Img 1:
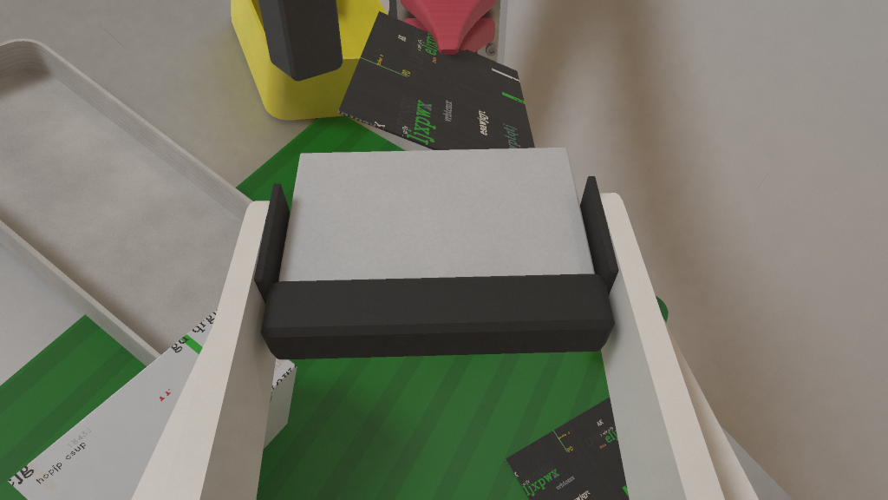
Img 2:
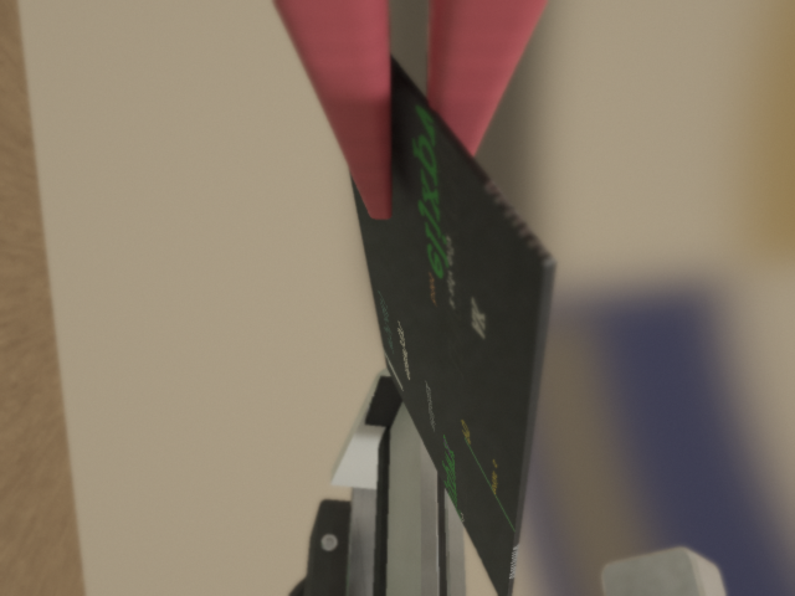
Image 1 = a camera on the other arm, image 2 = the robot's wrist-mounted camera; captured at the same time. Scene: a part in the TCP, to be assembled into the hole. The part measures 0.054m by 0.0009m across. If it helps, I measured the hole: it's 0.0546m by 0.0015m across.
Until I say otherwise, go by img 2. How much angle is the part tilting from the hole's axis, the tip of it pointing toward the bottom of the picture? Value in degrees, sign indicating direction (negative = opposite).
3
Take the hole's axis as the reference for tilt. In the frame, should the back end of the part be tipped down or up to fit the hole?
down
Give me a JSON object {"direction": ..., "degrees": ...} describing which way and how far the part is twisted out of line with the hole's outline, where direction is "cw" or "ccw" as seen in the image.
{"direction": "ccw", "degrees": 23}
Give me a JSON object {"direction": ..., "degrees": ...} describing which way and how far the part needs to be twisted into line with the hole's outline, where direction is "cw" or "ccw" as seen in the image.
{"direction": "cw", "degrees": 23}
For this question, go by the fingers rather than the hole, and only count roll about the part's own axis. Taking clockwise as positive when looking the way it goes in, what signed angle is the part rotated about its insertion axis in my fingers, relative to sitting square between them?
-23°
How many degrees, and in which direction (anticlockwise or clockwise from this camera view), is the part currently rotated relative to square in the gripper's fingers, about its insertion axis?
23°, anticlockwise
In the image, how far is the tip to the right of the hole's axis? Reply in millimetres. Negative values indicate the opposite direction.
-1
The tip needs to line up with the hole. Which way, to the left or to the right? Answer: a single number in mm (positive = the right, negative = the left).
1
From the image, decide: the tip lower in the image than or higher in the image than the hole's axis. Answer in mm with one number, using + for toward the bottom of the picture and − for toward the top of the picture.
-3
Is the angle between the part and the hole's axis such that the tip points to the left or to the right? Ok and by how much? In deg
right, 16°
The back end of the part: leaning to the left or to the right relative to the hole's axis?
left
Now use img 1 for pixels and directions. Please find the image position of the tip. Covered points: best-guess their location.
(445,153)
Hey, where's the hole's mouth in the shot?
(434,163)
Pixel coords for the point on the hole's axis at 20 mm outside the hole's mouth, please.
(433,107)
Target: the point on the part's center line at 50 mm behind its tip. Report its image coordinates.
(448,78)
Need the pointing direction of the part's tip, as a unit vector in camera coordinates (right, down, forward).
[-0.02, 0.60, -0.80]
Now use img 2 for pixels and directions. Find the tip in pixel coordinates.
(440,472)
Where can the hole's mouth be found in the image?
(441,496)
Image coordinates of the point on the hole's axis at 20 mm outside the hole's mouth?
(470,454)
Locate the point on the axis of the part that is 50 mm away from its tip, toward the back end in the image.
(423,310)
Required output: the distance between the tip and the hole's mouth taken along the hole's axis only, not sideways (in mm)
5 mm
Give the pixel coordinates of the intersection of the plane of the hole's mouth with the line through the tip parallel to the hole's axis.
(434,482)
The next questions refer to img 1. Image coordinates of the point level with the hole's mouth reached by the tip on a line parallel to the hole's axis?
(445,167)
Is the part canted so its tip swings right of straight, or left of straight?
Left
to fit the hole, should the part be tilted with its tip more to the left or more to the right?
right
